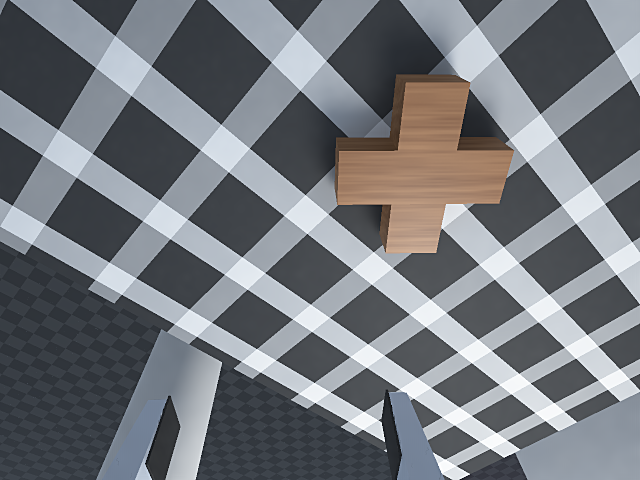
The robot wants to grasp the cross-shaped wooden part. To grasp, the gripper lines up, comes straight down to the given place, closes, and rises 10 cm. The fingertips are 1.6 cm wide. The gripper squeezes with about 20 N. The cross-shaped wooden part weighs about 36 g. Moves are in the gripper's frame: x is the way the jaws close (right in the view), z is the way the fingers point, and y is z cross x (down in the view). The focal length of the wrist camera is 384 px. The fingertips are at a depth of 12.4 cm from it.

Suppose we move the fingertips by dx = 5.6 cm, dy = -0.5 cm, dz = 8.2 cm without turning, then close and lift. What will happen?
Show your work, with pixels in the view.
Open fingertips: (334, 252) and (467, 250)
Their height above the table: 1.5 cm
Way in: clear.
The fingers overlap it by 0.3 cm from their tips.
Width at the pads: 2.5 cm
Once gripped, the pads press on it head-on.
Weight: about 36 g
Center of mass: (417, 170), 3.7 cm horizontally from the middle of where it's gripped
The pads can hold that.
Answer: It's held firmly, and lifts cleanly.
